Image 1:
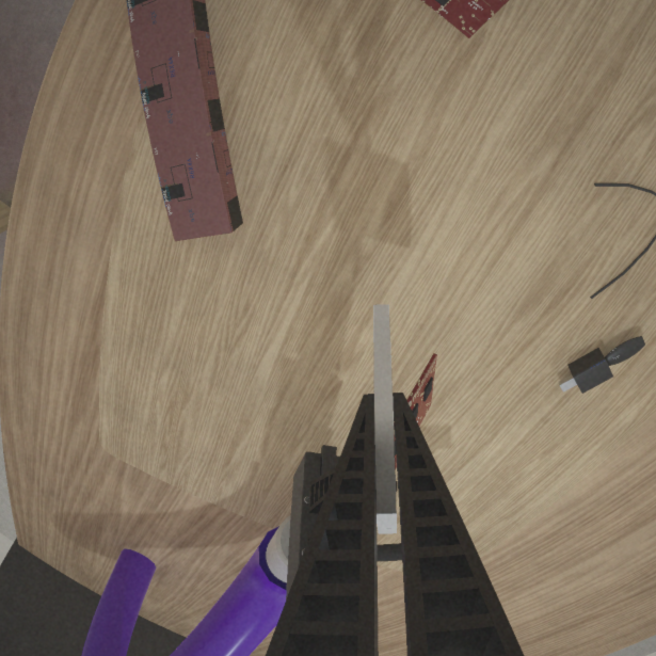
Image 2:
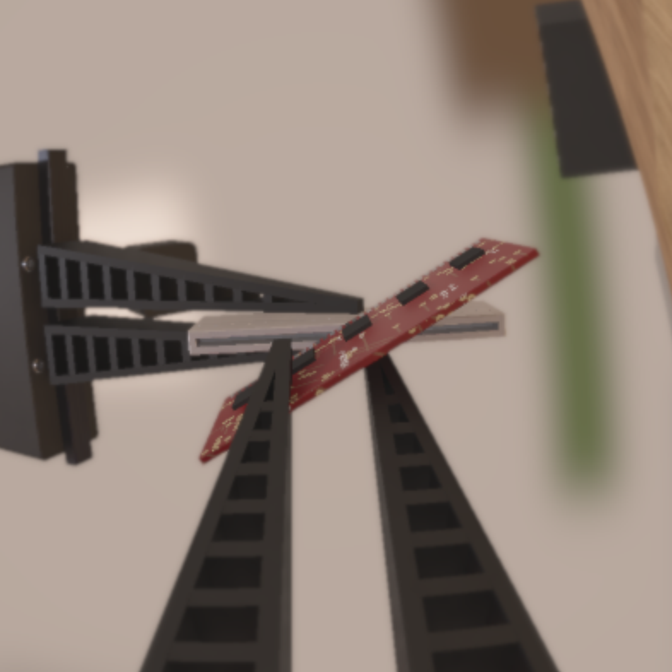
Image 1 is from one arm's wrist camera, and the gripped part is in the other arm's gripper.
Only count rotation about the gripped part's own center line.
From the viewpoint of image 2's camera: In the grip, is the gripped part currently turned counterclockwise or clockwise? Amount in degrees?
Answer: Counterclockwise, 29 deg
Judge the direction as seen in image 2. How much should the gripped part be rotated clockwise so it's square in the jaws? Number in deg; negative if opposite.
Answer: 29
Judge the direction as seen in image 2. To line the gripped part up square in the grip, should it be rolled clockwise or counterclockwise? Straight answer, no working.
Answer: Clockwise
